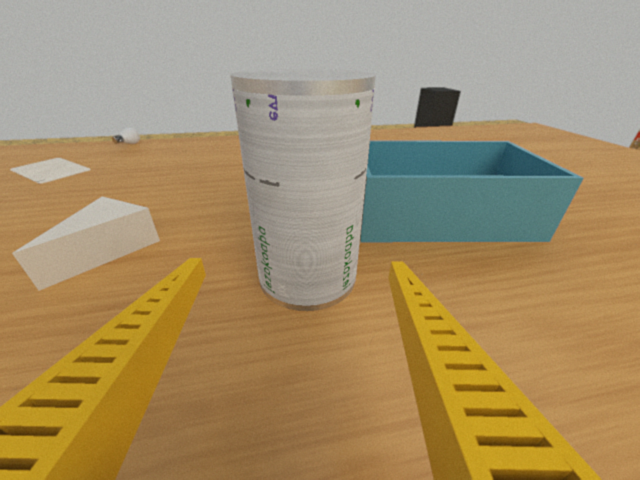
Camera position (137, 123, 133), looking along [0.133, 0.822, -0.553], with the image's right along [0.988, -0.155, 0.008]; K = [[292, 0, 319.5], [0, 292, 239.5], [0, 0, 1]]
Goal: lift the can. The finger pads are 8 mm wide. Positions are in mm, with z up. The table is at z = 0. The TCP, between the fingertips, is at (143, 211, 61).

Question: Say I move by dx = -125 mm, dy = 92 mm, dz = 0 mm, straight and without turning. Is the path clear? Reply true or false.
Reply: true

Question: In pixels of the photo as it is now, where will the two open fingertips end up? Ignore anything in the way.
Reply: (9, 189) and (131, 190)
